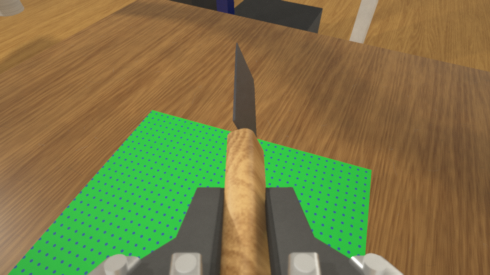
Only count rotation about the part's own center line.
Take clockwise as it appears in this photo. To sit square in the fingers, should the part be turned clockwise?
yes
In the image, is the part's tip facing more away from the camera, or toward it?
away
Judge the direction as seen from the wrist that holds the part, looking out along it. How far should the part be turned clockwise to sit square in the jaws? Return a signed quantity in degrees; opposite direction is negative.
21
